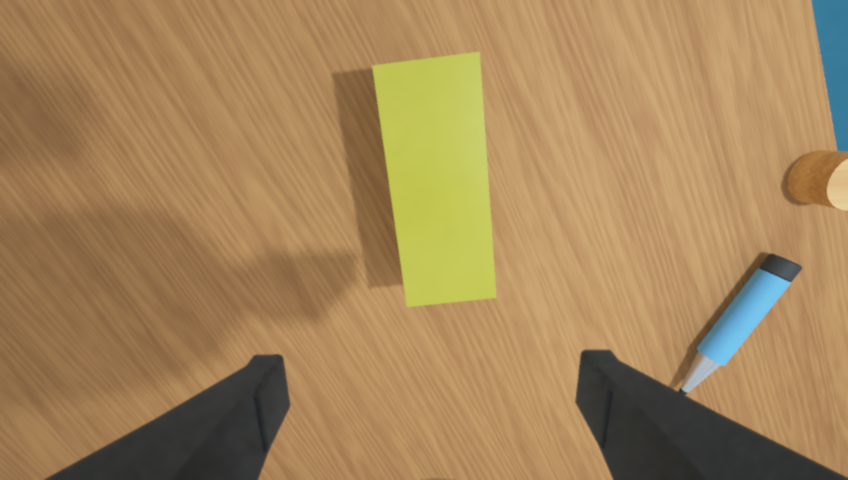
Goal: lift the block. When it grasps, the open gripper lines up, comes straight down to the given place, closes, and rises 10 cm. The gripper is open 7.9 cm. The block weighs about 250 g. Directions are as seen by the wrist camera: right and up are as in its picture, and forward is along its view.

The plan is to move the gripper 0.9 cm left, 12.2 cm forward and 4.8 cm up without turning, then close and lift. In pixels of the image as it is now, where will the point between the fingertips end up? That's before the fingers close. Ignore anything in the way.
(411, 223)

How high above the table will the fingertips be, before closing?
1.7 cm

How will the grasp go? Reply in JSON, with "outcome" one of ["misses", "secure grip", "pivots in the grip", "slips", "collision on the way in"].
{"outcome": "collision on the way in"}
